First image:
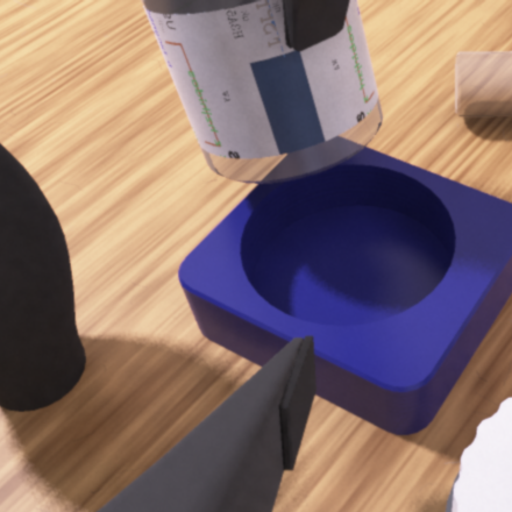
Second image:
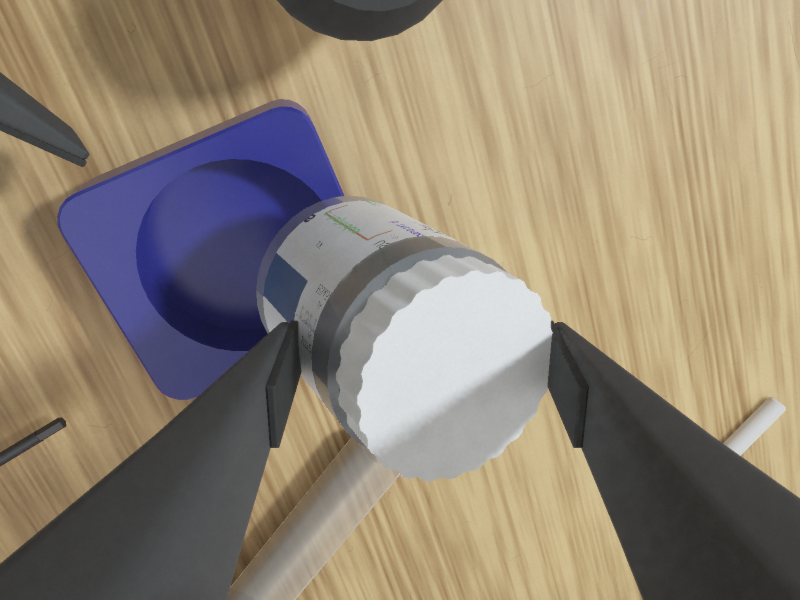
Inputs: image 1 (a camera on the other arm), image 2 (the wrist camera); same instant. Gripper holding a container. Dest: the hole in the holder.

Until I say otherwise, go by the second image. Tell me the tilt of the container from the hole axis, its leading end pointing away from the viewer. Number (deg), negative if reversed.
-1
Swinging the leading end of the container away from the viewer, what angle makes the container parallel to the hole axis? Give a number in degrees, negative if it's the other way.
1
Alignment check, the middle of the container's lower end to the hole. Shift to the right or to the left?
left
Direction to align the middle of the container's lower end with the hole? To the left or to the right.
left
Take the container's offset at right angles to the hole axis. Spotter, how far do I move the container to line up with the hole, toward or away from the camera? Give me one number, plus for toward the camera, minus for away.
+4.8 mm
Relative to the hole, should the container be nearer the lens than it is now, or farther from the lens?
Nearer
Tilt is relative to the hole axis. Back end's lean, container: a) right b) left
a
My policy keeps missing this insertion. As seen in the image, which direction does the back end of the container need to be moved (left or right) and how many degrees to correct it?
Left, 17 degrees
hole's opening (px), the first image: [348, 238]
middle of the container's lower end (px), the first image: [296, 139]
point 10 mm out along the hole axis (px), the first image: [345, 215]
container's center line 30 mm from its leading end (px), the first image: [266, 44]
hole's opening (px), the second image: [241, 259]
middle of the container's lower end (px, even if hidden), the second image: [341, 281]
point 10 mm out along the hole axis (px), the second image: [240, 269]
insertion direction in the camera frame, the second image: [-0.17, -0.35, 0.92]
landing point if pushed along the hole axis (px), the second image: [336, 266]
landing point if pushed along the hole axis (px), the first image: [302, 177]
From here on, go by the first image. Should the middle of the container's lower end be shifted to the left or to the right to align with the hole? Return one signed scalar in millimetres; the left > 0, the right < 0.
-11.4
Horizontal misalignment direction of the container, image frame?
left
